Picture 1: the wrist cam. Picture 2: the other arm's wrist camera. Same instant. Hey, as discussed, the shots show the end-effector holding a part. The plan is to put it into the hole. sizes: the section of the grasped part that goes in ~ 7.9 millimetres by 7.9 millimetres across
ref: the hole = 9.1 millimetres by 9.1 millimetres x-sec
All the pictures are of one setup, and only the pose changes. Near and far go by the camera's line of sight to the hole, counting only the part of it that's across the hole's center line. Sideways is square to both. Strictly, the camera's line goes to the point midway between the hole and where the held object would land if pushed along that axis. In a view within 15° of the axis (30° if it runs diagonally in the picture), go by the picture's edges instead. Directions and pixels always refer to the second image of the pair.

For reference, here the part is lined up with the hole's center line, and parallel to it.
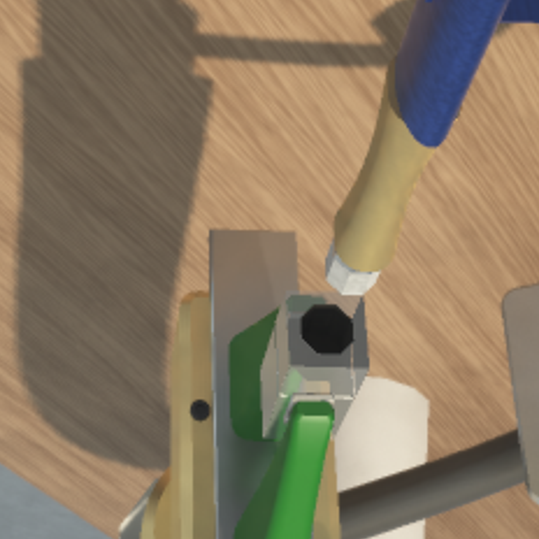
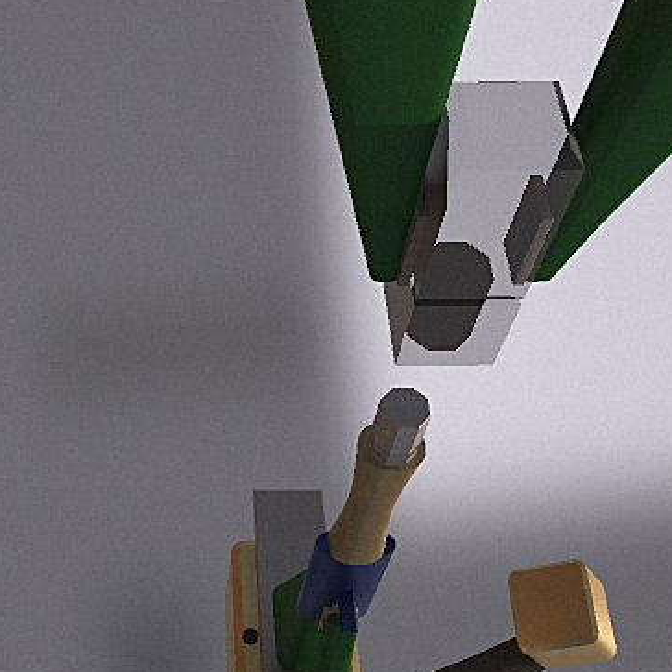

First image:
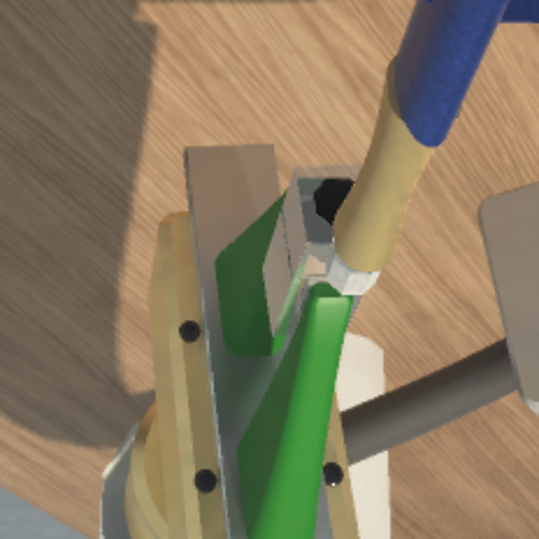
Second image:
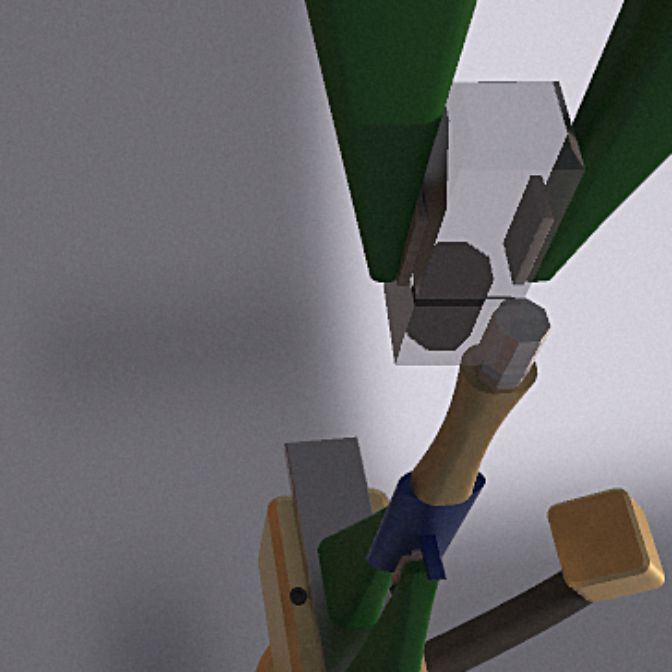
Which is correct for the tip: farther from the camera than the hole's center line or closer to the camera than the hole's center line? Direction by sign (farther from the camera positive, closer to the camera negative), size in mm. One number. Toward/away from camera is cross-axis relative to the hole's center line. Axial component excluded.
+6.6
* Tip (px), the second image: (522, 320)
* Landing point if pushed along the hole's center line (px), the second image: (523, 319)

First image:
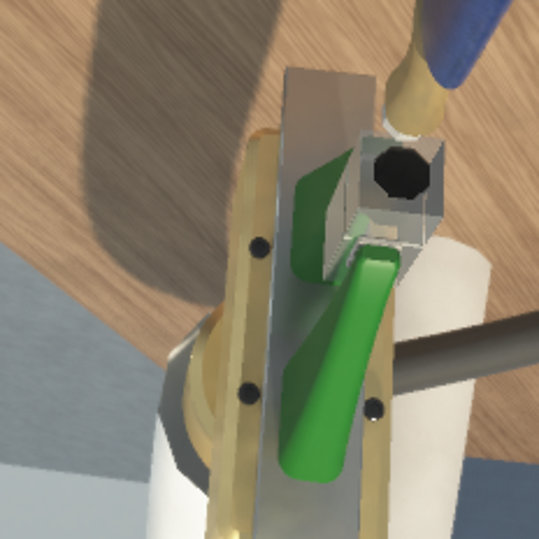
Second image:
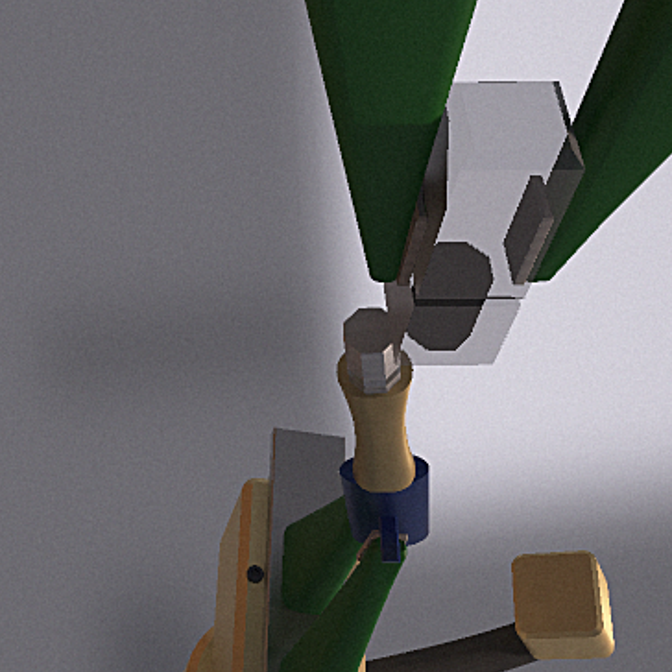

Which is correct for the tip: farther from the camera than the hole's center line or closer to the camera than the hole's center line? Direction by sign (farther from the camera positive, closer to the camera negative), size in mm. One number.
-3.7
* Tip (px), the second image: (370, 330)
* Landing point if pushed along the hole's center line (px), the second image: (371, 326)
